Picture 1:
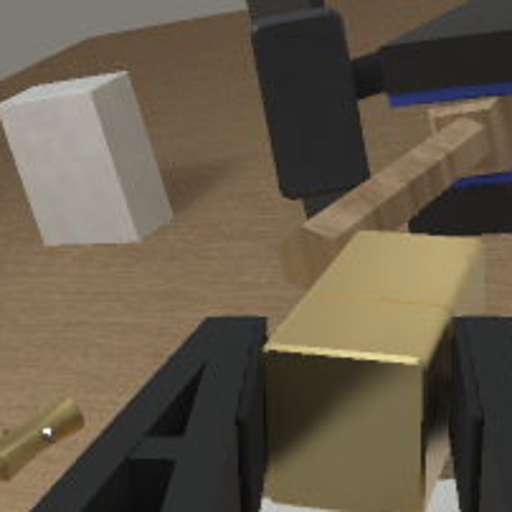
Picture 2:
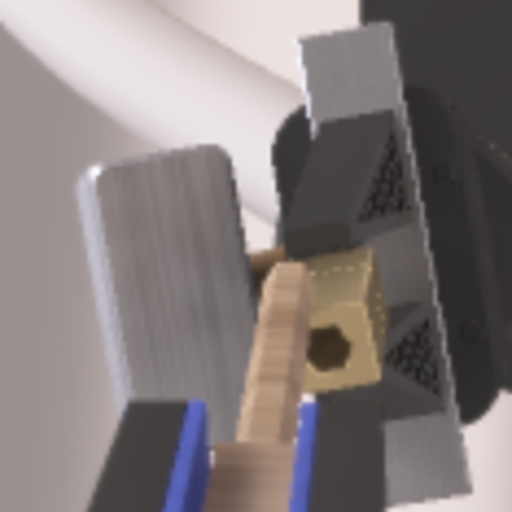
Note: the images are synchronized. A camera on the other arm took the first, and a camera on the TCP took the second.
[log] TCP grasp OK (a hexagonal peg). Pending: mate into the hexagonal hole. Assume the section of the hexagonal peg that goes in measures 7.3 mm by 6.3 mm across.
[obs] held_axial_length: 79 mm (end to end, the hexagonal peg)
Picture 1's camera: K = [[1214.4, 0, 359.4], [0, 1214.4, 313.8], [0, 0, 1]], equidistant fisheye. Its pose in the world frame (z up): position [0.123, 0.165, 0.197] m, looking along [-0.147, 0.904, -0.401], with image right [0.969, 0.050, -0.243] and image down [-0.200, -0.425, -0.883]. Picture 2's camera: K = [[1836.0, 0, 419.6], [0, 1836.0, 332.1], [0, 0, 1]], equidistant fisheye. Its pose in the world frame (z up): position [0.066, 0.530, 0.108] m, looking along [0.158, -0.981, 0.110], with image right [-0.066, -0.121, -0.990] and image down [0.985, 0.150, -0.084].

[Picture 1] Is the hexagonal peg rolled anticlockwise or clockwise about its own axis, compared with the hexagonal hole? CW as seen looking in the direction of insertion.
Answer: clockwise
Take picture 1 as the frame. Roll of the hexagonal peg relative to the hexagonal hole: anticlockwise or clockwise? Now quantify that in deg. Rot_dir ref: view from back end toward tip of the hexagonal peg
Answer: clockwise, 13.6°
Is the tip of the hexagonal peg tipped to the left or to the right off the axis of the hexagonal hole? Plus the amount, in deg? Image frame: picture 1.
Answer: left, 7.3°
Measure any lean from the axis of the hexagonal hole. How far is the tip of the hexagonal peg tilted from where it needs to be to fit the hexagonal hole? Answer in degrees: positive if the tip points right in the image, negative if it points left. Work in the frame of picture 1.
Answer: -7.3°
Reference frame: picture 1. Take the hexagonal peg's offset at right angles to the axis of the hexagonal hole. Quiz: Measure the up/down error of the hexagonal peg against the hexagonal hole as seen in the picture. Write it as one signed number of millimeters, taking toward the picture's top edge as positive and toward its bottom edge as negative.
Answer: +3 mm
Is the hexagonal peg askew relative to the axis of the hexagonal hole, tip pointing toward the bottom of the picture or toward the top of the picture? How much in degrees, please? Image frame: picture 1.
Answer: up, 0.1°
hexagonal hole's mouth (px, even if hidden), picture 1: (419, 301)
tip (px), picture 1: (309, 261)
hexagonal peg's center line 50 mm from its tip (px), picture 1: (457, 149)
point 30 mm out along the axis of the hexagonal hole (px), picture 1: (468, 214)
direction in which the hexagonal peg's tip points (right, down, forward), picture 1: [-0.36, 0.34, -0.87]
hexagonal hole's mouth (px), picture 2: (326, 349)
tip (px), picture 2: (290, 282)
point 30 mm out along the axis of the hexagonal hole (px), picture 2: (309, 426)
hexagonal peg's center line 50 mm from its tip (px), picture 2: (263, 457)
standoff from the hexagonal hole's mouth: 1 mm
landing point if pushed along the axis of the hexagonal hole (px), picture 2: (290, 281)
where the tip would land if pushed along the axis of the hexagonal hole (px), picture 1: (307, 263)
